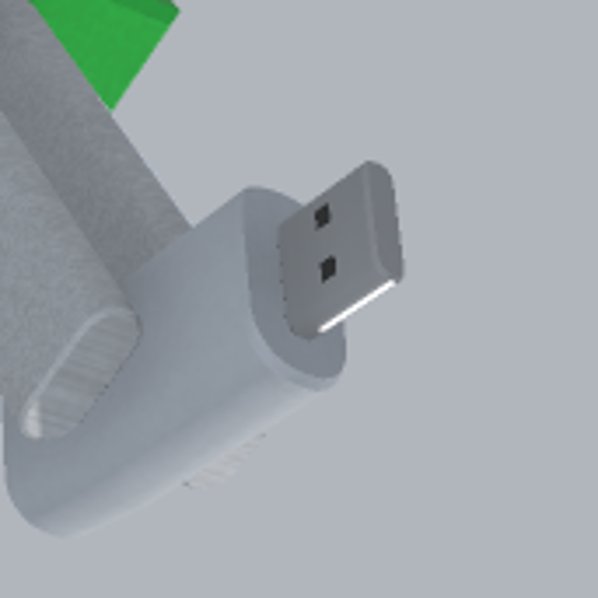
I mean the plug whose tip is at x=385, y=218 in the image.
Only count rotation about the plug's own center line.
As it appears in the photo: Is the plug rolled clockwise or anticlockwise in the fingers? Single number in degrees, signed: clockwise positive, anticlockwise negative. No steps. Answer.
4.4
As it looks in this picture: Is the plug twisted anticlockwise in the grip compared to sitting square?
no
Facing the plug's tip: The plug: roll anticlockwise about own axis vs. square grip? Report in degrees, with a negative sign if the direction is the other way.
-4.4
